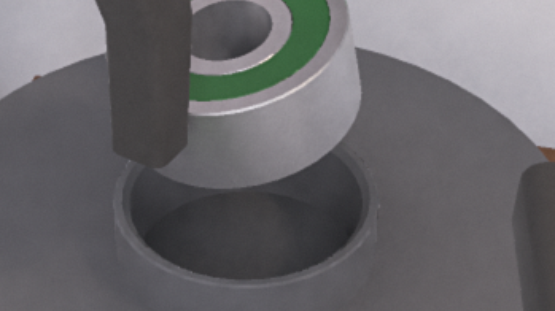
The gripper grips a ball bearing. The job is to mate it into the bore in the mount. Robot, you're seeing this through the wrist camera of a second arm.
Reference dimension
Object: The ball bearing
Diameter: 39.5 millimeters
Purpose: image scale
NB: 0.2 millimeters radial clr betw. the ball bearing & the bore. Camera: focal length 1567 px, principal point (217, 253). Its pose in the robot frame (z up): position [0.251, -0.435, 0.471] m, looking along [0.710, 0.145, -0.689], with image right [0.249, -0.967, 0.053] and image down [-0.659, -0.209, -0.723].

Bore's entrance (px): (245, 194)
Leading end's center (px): (243, 103)
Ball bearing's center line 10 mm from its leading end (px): (232, 58)
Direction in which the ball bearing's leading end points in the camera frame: [0.18, 0.67, 0.72]
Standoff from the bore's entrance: 14.7 mm
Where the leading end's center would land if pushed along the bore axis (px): (243, 171)
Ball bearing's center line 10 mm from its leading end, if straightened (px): (243, 54)
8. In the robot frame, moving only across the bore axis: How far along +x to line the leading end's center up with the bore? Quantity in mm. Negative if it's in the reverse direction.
-5.9
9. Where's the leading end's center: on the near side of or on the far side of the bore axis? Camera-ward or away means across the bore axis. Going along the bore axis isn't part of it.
Far side
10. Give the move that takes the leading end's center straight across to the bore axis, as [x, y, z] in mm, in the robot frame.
[-5.9, -1.8, 0.1]
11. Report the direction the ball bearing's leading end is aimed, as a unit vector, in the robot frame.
[0.12, -0.21, -0.97]
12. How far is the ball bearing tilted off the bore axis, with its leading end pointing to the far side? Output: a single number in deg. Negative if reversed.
5
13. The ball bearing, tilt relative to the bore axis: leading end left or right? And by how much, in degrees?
10° right
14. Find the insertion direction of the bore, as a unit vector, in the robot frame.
[0.00, -0.07, -1.00]
